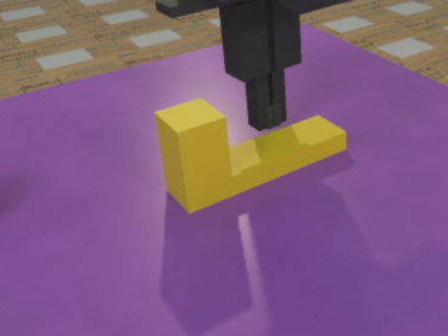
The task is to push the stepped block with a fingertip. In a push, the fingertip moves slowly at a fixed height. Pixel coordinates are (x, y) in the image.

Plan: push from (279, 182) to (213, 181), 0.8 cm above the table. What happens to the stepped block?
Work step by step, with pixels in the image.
In the image, it goes mostly left.
The center of mass is at (233, 153). Projected to the push's height, it's at (234, 166).
The push's line passes below the center of mass.
Pushing left, below the center of mass, turns it clockwise.
Answer: It slides, and turns clockwise by about 10° (seen from above).
